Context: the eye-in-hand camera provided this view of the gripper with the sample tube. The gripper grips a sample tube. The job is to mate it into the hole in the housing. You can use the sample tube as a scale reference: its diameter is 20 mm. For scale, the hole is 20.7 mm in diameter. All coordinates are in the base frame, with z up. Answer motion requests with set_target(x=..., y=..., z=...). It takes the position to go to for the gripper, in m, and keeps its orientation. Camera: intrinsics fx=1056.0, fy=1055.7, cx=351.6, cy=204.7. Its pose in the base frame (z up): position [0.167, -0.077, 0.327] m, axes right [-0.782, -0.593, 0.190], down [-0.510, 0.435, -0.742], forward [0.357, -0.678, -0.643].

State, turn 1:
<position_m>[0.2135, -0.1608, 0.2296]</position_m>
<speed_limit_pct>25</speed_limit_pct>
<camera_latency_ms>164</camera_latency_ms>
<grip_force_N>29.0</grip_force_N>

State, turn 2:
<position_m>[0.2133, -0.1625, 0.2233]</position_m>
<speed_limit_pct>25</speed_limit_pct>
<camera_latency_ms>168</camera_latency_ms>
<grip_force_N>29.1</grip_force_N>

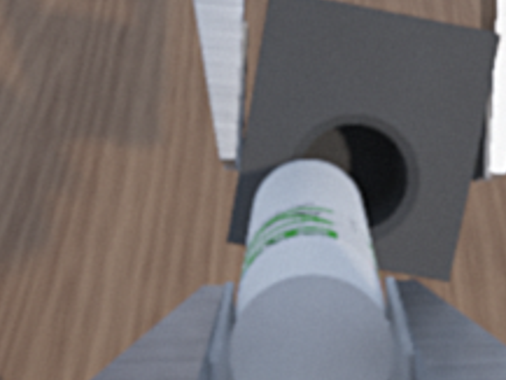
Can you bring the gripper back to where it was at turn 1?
set_target(x=0.2135, y=-0.1608, z=0.2296)

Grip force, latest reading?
29.1 N

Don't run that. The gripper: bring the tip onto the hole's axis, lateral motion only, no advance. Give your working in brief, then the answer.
Now at [0.2133, -0.1625, 0.2233]
Move by [-0.0040, -0.0071, 0.0065]
x: 0.2133 - 0.0040 = 0.2093
y: -0.1625 - 0.0071 = -0.1696
z: 0.2233 + 0.0065 = 0.2298
Answer: set_target(x=0.2093, y=-0.1696, z=0.2298)
